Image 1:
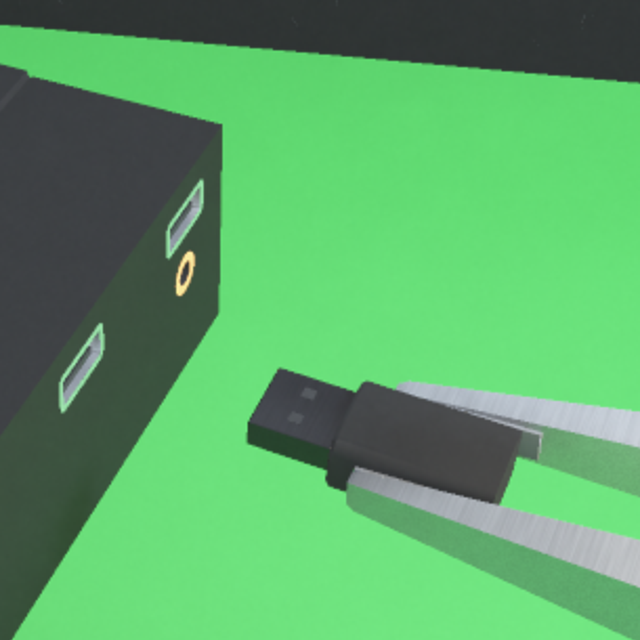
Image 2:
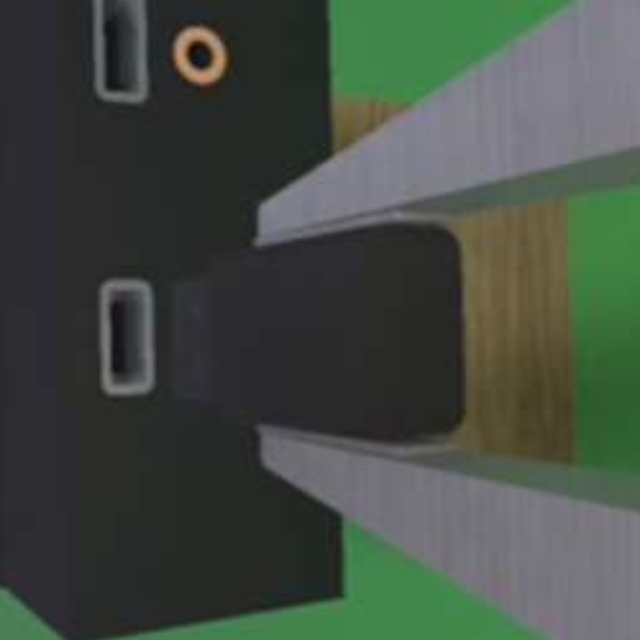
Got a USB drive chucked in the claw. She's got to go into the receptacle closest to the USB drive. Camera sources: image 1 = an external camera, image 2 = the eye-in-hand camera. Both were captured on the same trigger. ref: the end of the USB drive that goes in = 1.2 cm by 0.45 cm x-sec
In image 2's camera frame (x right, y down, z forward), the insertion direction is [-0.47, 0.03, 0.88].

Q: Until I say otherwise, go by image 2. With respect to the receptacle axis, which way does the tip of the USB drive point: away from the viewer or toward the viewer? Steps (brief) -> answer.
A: If it were straight, the USB drive would be seen about 24° from end-on
It's seen about 27° from end-on
Its rear end leans 27 - 24 = 3° away from the viewer, so its tip points toward the viewer
Final answer: Toward

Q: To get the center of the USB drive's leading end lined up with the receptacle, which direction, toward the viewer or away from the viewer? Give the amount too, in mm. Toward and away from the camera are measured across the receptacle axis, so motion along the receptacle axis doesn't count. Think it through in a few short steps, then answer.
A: Image 2: tip at (191, 339), receptacle at (127, 337)
Image 1: tip at (262, 404), receptacle at (81, 367)
Let g be the gap along the axis, d the offset away from image 2's camera, and s the offset downward in image 2
s ≈ 0.5 mm
In image 2 it looks 6.4 mm out along the axis: 0.35 g + 0.94 d = 6.4
In image 1 it looks 25.3 mm out along the axis: 0.94 g + 0.24 d - 0.23 s = 25.3
Solving: g = 28.0 mm, d = -3.6 mm
Final answer: Away, 3.6 mm

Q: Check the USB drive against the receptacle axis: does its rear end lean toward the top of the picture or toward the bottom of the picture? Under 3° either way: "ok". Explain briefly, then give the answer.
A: Tip at (191, 339)
30 mm back along its center line: (375, 332)
If it were straight, that would be at (359, 337)
The difference has a component of 4.2 px toward the top of the picture
At about 13.47 px/mm, that's 4.2 / 13.47 = 0.3 mm
Its rear end leans asin(0.3 / 30) = 1° that way, so its tip points toward the bottom of the picture
Final answer: ok

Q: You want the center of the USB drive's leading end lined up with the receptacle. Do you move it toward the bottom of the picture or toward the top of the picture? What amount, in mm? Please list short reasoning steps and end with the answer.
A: Tip at (191, 339), receptacle at (127, 337)
Gap along the axis ≈ 27.9 mm
Pushed straight in, it lands at (99, 341)
Its miss has a component of 3.6 px toward the bottom of the picture
Scale that way ≈ 7.89 px/mm
Offset = 3.6 / 7.89 = 0.5 mm
Final answer: Up, 0.5 mm

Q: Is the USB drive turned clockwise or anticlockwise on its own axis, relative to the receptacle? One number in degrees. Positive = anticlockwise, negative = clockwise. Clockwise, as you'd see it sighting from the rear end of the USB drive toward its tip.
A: -1
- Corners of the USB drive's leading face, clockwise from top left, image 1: (278, 365), (276, 389), (245, 444), (247, 421)
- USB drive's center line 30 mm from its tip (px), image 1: (470, 473)
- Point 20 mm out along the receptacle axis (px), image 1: (210, 406)
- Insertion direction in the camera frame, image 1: [-0.92, -0.25, 0.30]
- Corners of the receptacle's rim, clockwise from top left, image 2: (108, 289), (143, 289), (145, 384), (110, 386)
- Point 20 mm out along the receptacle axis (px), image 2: (192, 335)
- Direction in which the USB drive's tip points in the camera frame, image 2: [-0.52, 0.04, 0.86]
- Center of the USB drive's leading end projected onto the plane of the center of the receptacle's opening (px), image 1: (79, 350)
